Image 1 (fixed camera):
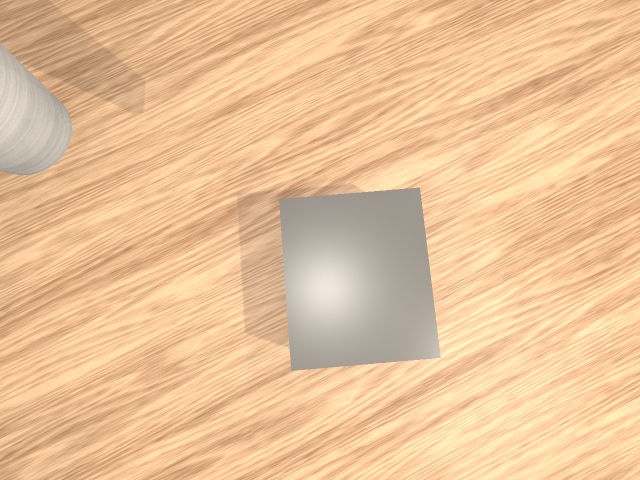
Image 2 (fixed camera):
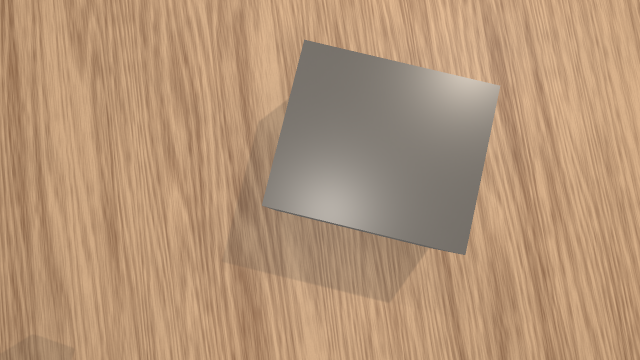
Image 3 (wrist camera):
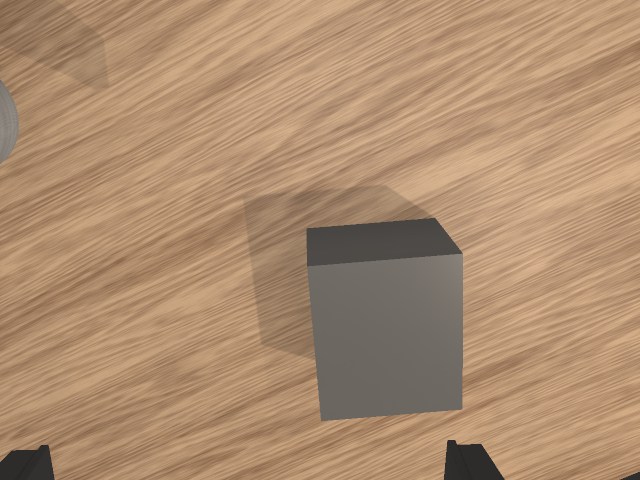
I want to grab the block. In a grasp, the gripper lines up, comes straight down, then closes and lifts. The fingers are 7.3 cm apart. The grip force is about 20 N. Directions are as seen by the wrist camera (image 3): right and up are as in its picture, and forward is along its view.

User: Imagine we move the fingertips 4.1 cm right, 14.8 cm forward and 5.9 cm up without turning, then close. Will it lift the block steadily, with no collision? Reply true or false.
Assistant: false

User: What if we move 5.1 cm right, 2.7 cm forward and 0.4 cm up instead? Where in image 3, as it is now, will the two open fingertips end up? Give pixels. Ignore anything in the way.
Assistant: [326, 410] and [633, 407]
